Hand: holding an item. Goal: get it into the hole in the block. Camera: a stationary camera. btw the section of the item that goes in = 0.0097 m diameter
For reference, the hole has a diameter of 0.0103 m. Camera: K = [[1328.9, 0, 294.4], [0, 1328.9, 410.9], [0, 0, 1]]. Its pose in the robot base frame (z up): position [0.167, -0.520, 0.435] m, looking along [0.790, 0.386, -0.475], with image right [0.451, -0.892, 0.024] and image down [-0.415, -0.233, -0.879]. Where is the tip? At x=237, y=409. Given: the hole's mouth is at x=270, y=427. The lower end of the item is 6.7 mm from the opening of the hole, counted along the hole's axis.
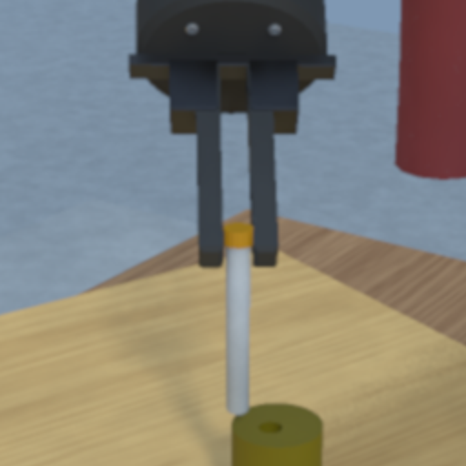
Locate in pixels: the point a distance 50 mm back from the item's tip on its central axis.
x=237, y=301
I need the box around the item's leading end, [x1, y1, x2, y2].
[227, 405, 247, 414]
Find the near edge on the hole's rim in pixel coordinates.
x=270, y=433
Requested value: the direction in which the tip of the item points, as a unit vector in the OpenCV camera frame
[-0.02, 0.88, 0.48]
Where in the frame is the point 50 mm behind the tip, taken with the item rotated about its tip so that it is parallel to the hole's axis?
x=237, y=301
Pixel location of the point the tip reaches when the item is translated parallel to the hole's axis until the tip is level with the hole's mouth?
x=237, y=423
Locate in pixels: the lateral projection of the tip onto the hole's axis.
x=270, y=413
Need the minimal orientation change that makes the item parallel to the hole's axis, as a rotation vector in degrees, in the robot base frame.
[0, 0, 0]
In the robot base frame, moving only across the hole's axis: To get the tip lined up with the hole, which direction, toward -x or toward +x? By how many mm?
+x, 4.0 mm
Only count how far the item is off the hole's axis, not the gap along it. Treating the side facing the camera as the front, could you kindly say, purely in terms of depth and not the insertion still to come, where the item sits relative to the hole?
Behind it
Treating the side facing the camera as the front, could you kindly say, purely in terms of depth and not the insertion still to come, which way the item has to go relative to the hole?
Toward the front
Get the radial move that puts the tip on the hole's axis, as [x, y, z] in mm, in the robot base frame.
[4.0, -13.9, 0.0]
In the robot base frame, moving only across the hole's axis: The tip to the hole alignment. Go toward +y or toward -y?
-y
